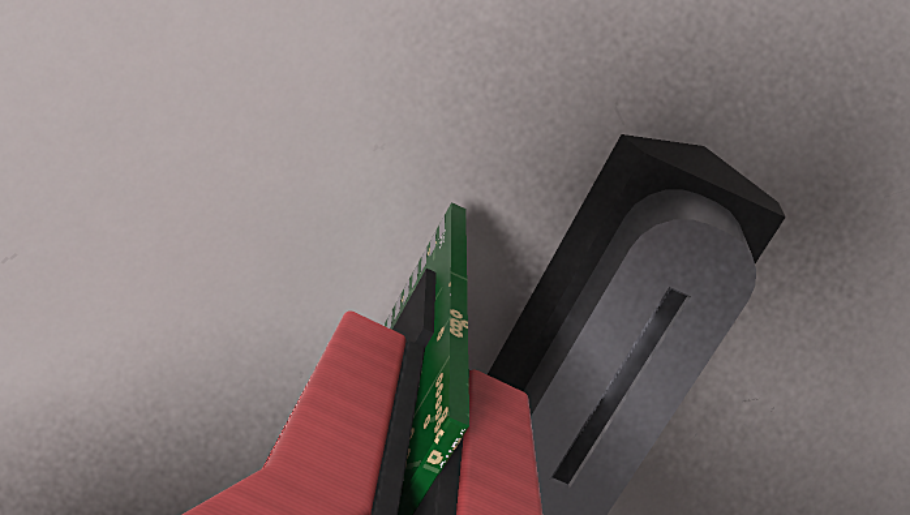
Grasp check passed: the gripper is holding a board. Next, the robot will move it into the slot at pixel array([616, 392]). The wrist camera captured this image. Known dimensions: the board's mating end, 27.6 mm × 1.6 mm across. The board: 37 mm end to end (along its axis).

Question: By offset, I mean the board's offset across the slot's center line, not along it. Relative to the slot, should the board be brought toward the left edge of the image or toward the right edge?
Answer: It should be brought toward the right edge.
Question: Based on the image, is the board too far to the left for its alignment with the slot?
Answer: Yes
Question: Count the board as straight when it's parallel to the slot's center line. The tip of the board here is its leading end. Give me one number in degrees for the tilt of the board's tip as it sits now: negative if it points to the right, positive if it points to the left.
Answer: +3°
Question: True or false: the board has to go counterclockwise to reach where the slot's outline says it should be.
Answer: True.
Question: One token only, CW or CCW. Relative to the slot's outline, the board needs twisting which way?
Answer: CCW
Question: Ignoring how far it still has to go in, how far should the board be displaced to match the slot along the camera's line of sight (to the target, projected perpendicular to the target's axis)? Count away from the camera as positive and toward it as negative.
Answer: +13.7 mm
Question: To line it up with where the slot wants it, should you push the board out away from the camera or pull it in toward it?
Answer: Push out
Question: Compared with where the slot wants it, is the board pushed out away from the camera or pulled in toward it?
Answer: Pulled in
